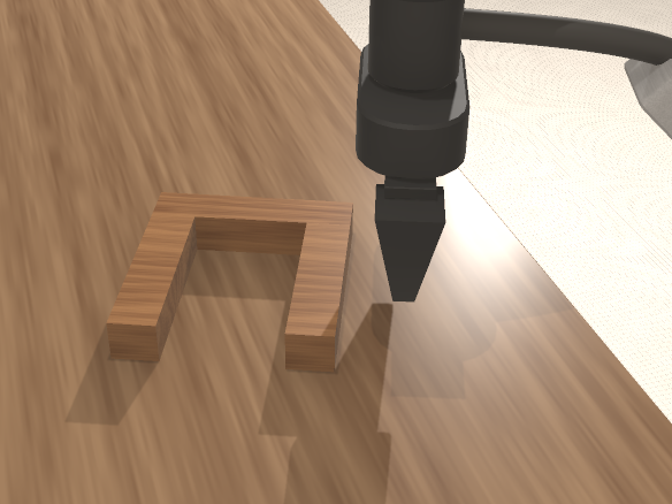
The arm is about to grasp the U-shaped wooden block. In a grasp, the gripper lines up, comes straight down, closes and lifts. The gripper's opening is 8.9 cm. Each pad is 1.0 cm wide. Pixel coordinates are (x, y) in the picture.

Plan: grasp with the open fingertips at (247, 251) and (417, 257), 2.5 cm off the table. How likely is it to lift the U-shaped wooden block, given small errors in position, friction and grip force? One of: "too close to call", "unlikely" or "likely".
unlikely
